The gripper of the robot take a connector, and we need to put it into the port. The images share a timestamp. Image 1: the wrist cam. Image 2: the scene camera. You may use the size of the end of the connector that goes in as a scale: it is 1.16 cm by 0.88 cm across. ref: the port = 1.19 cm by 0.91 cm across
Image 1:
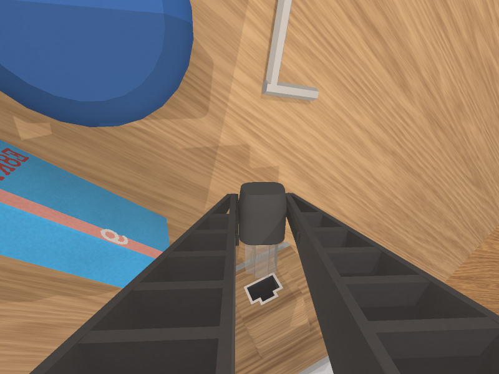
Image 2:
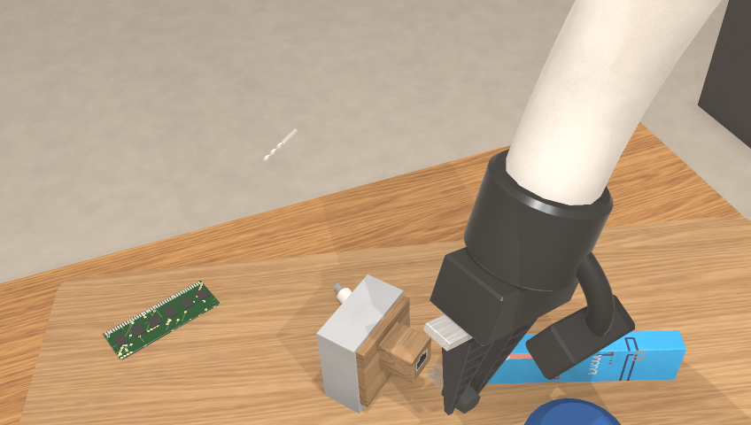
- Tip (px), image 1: (260,267)
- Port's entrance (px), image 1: (263,287)
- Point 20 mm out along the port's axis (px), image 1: (251,253)
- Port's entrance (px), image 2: (421,360)
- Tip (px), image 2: (433,370)
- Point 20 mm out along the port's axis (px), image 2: (448,373)
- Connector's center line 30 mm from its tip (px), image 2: (467,400)
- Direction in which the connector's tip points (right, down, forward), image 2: [-0.66, -0.53, 0.54]
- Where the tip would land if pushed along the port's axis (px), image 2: (420,363)
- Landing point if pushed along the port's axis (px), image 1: (265,283)
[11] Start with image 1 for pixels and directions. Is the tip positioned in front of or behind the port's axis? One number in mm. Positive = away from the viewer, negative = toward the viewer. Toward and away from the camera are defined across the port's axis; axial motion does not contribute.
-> 1.1
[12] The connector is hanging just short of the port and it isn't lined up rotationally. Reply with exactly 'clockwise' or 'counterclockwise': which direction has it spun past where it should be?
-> clockwise
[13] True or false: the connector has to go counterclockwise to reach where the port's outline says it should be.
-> True.
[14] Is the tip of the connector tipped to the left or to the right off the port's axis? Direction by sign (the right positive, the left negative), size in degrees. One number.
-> -16
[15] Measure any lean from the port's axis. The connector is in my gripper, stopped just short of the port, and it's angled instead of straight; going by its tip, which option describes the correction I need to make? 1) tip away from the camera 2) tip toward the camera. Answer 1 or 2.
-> 1
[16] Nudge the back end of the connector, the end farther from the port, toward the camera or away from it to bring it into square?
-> Toward the camera
